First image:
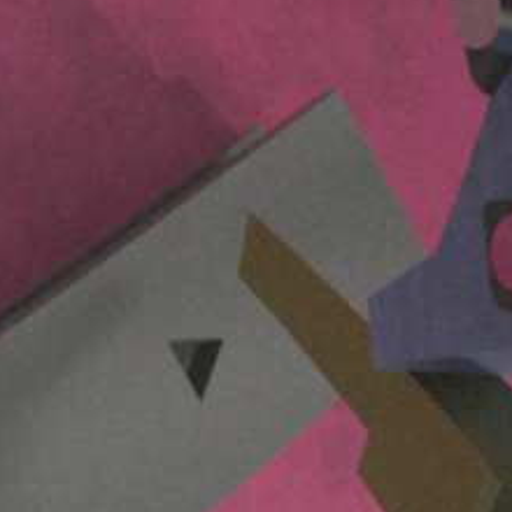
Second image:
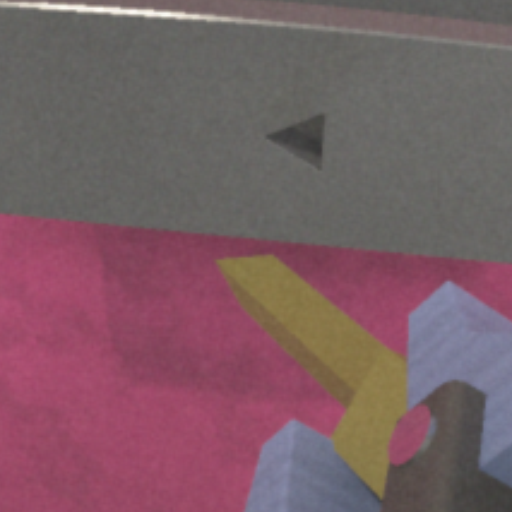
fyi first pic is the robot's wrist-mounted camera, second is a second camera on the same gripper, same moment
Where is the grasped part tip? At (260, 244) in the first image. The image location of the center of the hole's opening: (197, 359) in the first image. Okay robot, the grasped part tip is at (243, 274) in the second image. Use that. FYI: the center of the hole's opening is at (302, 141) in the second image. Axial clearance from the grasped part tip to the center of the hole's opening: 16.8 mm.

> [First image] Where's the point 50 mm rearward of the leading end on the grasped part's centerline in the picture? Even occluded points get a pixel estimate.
(470, 474)
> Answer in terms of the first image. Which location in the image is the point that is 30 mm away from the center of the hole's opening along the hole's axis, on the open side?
(346, 331)
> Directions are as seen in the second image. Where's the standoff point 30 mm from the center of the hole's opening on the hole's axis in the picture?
(276, 282)
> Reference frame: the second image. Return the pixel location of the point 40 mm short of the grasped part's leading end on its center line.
(389, 406)
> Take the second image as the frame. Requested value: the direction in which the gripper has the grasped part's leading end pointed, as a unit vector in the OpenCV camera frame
[-0.50, -0.30, 0.81]
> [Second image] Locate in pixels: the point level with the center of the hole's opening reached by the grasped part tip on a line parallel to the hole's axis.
(260, 198)
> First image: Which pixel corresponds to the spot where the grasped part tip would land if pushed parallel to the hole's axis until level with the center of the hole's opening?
(186, 270)
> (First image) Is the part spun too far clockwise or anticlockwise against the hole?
clockwise
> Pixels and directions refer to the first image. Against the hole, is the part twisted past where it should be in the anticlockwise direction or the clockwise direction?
clockwise
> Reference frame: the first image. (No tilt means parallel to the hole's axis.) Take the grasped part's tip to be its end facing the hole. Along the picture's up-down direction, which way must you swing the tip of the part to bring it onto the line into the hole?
Downward
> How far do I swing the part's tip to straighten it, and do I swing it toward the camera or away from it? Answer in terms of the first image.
22°, toward the camera
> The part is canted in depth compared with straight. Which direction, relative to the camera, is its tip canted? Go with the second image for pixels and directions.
Away from the camera
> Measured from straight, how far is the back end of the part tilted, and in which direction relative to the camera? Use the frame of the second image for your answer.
24°, toward the camera
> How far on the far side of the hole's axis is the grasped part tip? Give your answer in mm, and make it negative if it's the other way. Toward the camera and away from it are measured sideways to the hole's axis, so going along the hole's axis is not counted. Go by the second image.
11
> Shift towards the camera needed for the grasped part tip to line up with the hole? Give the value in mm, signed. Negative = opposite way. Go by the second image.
11
